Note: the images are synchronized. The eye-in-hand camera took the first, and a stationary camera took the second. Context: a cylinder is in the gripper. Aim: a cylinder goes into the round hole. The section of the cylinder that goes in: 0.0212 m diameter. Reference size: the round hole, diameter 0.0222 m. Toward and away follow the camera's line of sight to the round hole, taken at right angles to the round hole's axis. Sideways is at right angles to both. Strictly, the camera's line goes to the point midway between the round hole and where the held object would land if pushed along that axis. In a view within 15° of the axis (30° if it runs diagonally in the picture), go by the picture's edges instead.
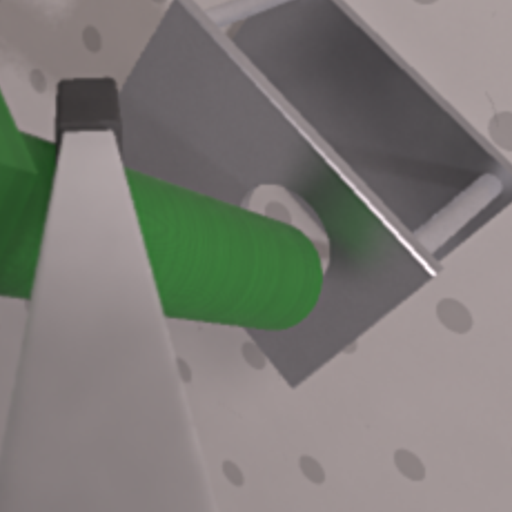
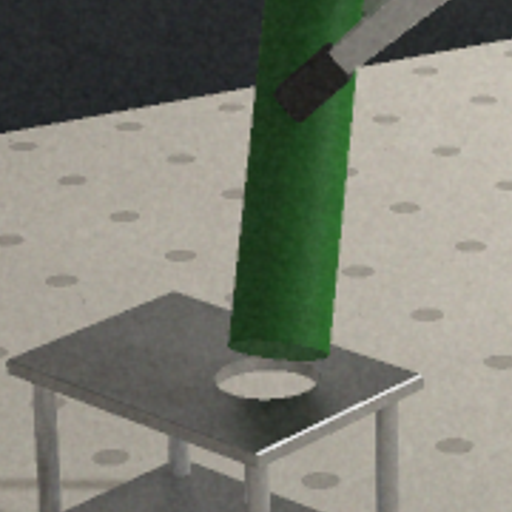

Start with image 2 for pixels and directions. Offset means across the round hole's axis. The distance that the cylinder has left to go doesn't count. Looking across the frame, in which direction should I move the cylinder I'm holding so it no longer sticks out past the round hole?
To the left.
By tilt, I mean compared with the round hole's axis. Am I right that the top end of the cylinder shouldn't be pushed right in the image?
Yes
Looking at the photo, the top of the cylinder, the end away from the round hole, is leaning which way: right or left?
right
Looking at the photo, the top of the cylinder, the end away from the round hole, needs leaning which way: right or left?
left
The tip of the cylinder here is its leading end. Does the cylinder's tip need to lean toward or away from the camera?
It needs to lean away from the camera.
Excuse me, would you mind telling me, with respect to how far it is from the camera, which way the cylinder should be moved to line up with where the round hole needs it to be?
Farther from the camera
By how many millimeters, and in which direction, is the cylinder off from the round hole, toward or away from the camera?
4.6 mm toward the camera
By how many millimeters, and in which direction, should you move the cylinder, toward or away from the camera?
4.6 mm away from the camera
